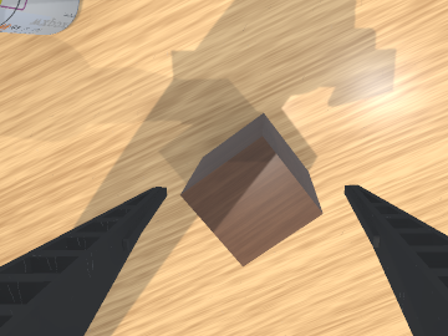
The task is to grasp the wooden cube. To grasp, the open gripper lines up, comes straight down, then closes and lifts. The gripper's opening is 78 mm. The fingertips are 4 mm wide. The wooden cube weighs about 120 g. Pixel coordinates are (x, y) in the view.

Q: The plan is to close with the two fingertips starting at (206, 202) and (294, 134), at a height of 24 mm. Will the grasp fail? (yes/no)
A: no
